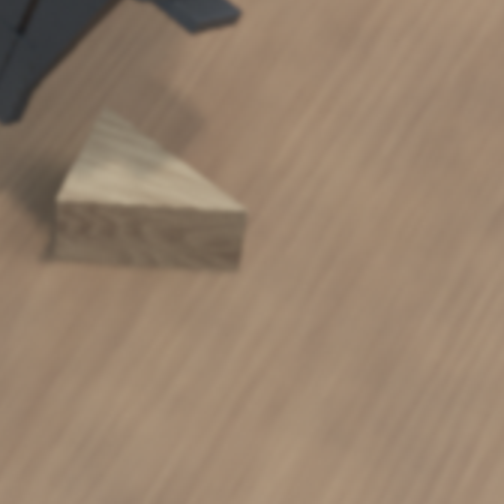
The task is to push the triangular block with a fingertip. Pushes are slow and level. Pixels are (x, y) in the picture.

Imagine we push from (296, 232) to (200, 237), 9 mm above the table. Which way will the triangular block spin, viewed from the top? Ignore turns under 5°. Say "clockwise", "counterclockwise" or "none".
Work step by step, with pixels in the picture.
In the picture, it goes mostly left.
The center of mass is at (134, 202). Projected to the push's height, it's at (133, 218).
The push's line passes below the center of mass.
Pushing left, below the center of mass, turns it clockwise.
Answer: clockwise
